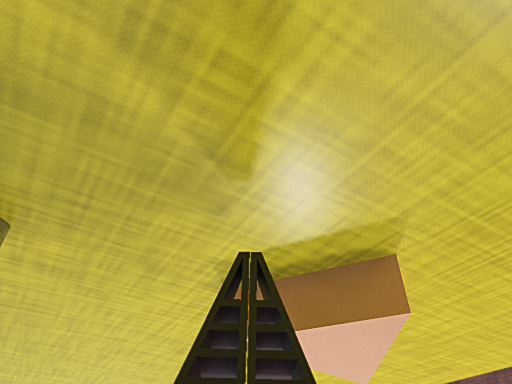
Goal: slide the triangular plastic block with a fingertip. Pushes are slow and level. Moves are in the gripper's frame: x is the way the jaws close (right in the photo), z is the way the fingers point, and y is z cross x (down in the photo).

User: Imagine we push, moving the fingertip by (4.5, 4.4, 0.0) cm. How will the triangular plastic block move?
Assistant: It slides, and turns clockwise by about 20° (seen from above).
